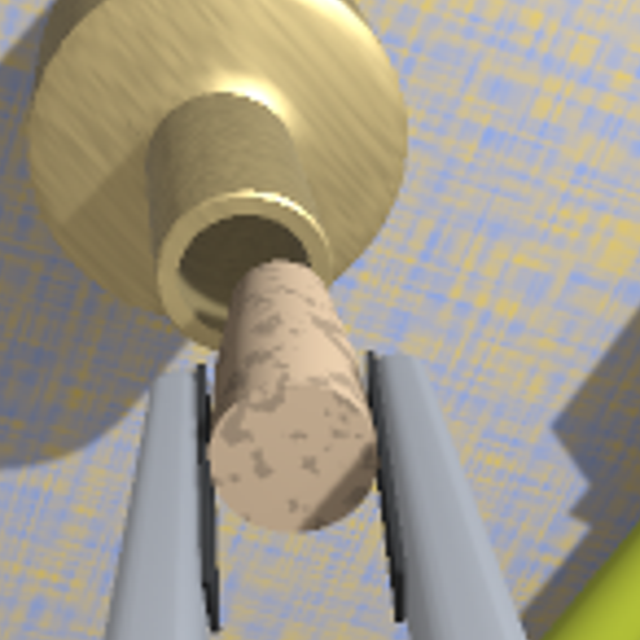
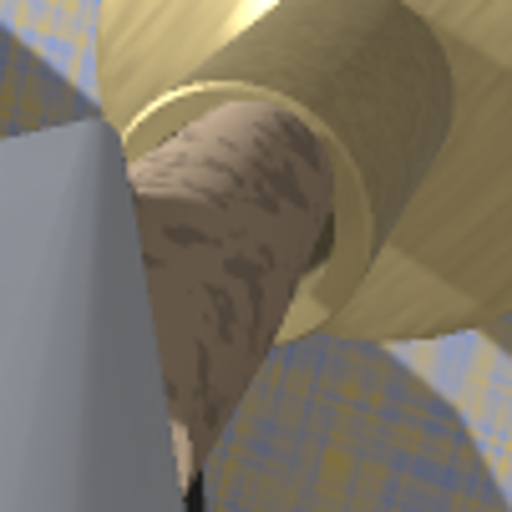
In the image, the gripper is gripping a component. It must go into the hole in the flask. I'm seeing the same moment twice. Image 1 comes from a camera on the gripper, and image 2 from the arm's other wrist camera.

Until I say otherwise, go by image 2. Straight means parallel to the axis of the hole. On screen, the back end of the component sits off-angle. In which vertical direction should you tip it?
Up

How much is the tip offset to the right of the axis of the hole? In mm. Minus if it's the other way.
2.3

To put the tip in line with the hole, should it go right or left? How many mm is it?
left, 2.3 mm

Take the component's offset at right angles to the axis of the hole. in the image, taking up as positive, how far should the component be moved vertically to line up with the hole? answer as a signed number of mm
-4.0 mm

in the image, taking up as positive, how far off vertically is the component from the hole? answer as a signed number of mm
+4.0 mm
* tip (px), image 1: x=280, y=307
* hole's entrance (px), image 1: x=244, y=276
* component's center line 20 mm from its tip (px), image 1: x=287, y=392
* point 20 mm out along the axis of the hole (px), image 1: x=263, y=365
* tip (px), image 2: x=257, y=175
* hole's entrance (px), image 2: x=232, y=218
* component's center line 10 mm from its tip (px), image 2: x=206, y=237
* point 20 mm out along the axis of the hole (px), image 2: x=133, y=331
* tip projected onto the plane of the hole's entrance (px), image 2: x=265, y=165
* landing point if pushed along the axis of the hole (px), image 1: x=278, y=298

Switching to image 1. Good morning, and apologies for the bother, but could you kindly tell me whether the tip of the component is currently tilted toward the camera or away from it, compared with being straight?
Away

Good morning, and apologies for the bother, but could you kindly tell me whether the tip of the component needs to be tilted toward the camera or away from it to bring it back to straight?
Toward
